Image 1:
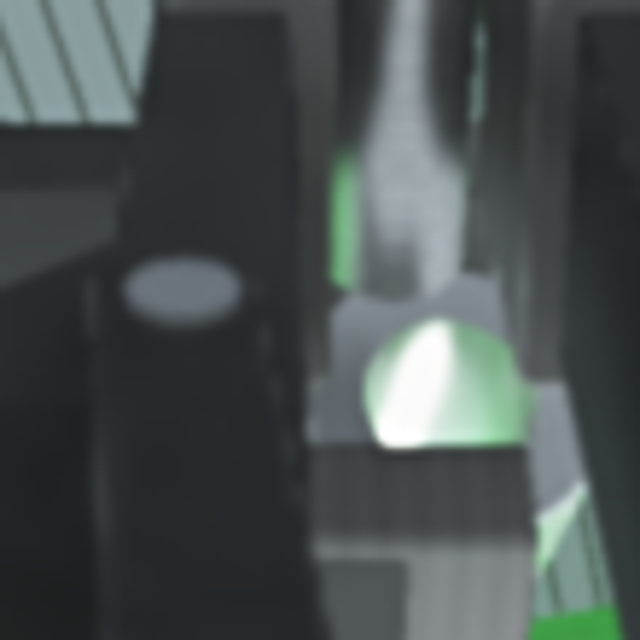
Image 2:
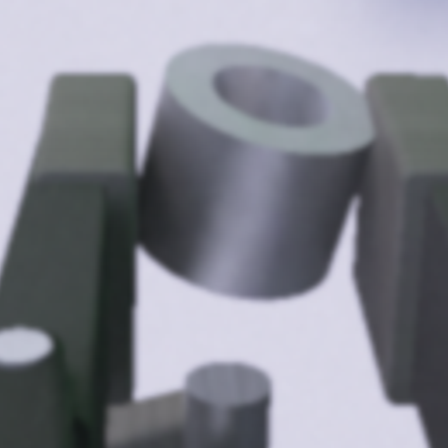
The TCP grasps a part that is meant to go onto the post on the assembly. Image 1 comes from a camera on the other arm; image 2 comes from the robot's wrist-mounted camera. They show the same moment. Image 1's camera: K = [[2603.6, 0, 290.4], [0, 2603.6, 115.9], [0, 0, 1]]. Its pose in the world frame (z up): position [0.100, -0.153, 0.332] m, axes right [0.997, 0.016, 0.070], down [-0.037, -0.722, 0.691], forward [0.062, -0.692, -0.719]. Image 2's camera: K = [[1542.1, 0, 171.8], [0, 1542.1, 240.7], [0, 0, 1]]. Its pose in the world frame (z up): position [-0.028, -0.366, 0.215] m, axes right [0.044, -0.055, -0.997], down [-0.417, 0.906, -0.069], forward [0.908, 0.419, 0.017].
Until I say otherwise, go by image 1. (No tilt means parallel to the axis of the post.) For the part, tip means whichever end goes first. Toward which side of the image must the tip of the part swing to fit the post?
Left
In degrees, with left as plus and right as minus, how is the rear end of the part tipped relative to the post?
+9°
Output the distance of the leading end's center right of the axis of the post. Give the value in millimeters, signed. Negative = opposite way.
+5.0
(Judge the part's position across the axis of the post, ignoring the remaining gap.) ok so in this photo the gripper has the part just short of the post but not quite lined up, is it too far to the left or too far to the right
too far to the right
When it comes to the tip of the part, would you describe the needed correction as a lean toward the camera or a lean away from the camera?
Away
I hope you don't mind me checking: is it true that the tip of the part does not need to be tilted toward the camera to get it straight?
Yes
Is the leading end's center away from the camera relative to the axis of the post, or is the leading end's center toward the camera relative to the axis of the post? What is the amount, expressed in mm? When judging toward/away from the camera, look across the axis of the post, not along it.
away, 0.6 mm
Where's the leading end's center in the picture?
(453, 397)
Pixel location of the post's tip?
(391, 252)
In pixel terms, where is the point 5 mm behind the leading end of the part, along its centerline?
(439, 432)
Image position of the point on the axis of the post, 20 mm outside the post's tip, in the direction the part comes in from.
(381, 448)
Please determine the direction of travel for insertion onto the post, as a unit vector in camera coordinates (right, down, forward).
[0.01, -0.75, -0.66]
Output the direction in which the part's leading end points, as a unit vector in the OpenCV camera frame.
[0.15, -0.59, -0.79]
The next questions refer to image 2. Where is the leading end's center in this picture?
(230, 240)
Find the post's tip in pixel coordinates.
(228, 382)
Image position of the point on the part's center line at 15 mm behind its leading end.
(265, 119)
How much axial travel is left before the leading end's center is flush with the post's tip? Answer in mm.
14.6 mm
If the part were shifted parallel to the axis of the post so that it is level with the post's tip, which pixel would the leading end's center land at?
(226, 359)
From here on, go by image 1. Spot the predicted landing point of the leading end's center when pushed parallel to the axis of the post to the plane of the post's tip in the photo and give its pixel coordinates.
(464, 251)
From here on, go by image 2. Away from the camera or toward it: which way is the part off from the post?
away
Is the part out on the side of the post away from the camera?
Yes
